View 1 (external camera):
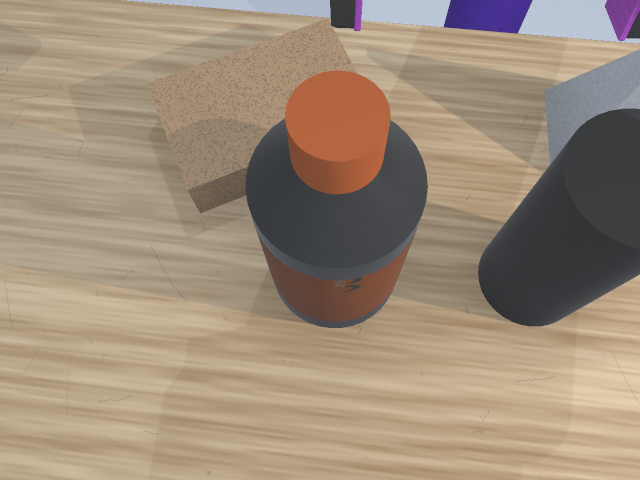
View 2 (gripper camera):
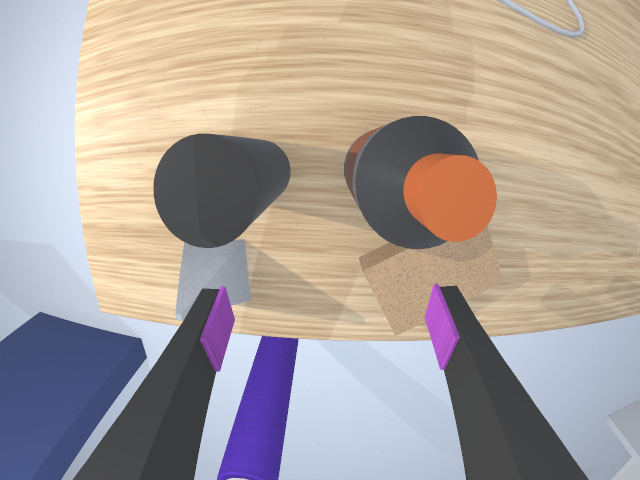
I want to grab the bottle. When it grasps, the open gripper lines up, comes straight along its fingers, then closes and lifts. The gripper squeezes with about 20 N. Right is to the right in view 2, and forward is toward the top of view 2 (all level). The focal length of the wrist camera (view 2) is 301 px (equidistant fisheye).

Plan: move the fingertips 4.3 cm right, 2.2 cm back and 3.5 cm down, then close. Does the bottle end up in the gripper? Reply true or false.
false

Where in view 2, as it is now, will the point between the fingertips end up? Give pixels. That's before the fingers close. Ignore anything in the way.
(412, 307)

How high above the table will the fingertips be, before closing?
9.2 cm
